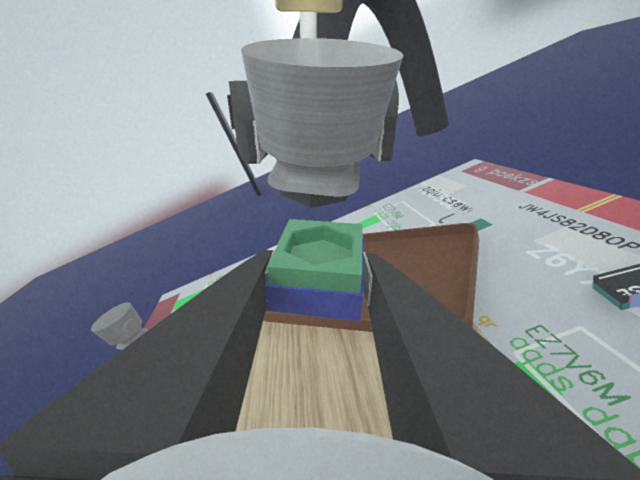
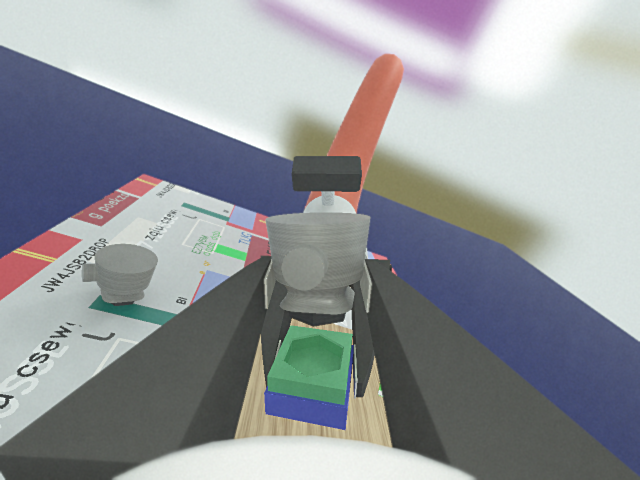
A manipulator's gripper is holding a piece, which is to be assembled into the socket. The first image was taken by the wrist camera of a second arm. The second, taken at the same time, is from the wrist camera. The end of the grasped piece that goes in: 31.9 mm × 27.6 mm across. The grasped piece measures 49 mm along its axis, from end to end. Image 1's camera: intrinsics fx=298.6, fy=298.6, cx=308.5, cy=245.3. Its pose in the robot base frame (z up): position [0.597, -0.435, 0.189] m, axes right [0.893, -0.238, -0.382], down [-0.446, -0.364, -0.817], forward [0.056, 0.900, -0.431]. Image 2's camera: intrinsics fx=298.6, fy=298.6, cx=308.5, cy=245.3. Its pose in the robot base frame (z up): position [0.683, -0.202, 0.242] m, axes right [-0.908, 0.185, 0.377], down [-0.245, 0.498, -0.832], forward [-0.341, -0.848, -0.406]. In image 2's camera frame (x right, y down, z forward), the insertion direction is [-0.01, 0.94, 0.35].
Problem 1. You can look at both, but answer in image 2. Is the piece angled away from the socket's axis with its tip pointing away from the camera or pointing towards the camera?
Towards
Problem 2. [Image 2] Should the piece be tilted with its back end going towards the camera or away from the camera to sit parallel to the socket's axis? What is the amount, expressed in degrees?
Towards, 9 deg
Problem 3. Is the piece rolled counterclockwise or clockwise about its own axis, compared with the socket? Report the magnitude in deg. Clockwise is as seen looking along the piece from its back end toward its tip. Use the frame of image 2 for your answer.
0 deg
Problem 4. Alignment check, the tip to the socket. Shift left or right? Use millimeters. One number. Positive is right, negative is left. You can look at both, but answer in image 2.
-2.2
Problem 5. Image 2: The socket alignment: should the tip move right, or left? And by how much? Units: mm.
Left, 2.2 mm
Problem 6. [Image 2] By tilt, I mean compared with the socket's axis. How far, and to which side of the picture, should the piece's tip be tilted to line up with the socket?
2° to the left
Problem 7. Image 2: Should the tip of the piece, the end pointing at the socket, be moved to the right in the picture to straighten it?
No
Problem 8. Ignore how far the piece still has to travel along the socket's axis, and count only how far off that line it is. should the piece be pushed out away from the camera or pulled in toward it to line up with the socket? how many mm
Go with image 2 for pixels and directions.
pushed out away from the camera, 1.3 mm
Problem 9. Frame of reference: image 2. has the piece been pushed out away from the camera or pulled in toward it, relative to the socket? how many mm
pulled in toward the camera, 1.3 mm
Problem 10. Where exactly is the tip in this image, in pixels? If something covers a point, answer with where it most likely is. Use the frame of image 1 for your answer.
(315, 188)
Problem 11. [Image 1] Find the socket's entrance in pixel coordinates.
(320, 242)
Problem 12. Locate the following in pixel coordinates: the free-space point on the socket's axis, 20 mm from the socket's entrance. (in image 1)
(320, 203)
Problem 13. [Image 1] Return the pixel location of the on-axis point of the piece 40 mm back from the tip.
(320, 82)
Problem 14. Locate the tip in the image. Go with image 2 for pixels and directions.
(319, 313)
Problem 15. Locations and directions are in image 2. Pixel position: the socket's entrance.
(314, 353)
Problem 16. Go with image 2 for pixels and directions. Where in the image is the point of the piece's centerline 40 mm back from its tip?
(318, 236)
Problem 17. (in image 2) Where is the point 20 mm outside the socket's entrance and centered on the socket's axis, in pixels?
(314, 322)
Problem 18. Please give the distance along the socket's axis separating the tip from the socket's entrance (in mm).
26.3 mm
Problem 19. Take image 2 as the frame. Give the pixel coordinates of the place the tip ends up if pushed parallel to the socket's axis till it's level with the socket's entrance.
(318, 354)
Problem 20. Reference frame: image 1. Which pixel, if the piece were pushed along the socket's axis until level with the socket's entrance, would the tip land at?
(315, 241)
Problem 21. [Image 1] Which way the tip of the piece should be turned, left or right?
It should be turned to the right.
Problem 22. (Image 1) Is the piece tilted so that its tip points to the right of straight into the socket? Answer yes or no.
no
